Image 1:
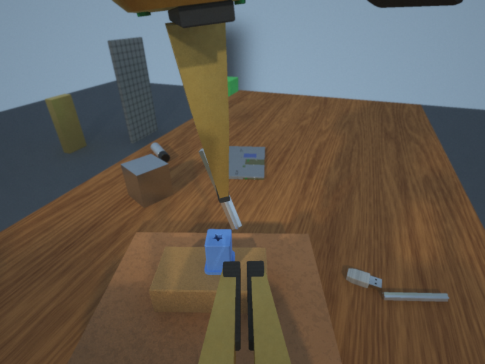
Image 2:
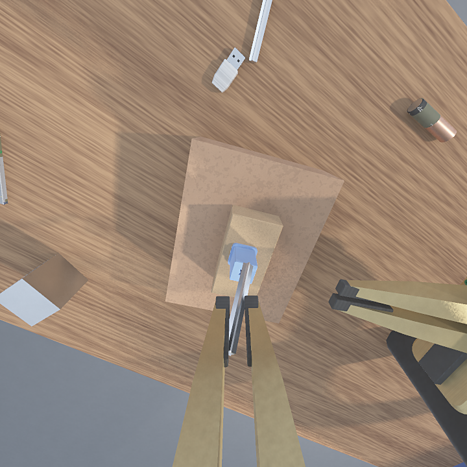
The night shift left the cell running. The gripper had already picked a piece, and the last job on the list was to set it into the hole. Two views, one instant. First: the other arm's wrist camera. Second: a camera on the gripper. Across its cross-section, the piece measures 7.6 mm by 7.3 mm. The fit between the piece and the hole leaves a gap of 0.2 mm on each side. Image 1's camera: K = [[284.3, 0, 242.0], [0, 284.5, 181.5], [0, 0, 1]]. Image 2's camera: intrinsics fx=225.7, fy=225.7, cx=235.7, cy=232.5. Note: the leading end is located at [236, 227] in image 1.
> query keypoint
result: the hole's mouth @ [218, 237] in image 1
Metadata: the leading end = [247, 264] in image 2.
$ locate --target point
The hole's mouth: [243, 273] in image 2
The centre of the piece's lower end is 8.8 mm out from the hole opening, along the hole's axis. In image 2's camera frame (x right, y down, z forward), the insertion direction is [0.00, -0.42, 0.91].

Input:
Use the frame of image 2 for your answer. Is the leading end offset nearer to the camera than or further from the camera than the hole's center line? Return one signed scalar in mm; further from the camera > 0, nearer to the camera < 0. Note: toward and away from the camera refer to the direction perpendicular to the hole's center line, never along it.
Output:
-13.1

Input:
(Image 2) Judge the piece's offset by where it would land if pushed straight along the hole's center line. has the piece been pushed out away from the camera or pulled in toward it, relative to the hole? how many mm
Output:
pulled in toward the camera, 13.1 mm

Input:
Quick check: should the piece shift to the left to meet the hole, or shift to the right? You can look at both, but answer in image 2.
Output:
It should shift to the left.

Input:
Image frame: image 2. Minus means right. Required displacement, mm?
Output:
3.8 mm

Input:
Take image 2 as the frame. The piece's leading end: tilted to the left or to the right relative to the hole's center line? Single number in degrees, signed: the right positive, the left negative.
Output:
13

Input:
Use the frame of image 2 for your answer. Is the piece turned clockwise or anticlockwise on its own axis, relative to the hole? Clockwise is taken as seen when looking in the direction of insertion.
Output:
anticlockwise

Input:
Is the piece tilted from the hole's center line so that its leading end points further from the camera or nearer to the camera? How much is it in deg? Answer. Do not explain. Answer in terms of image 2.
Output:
nearer, 16 degrees
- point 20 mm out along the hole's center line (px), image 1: [216, 215]
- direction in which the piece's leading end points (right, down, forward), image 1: [0.34, 0.87, 0.35]
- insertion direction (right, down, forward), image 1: [0.01, 0.86, 0.51]
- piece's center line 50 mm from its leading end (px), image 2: [232, 332]
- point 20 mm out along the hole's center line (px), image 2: [244, 289]
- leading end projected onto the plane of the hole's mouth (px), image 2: [247, 258]
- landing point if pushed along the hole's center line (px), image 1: [237, 236]

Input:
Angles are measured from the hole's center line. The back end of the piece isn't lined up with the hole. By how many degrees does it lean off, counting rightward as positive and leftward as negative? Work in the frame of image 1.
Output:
-18°
